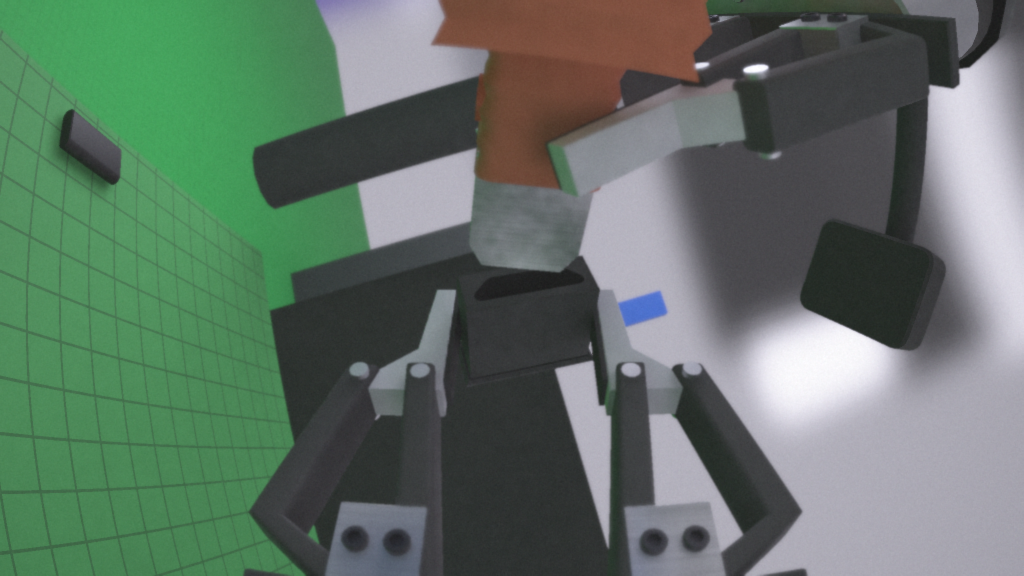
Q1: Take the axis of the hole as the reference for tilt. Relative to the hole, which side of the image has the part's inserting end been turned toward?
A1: Left

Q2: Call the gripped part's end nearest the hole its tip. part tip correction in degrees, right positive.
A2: 6

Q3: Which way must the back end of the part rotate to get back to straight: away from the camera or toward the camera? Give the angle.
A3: Toward the camera, 6°

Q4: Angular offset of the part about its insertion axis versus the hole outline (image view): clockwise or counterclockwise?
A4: clockwise

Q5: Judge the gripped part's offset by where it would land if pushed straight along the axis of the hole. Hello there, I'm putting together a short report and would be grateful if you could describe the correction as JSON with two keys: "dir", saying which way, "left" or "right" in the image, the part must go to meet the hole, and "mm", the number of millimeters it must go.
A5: {"dir": "right", "mm": 2}

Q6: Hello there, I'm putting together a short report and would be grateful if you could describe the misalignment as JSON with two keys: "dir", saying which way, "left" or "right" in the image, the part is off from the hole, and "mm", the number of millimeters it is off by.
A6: {"dir": "left", "mm": 2}

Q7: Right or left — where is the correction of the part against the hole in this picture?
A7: Right

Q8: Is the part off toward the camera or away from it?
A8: toward

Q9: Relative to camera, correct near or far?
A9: Far
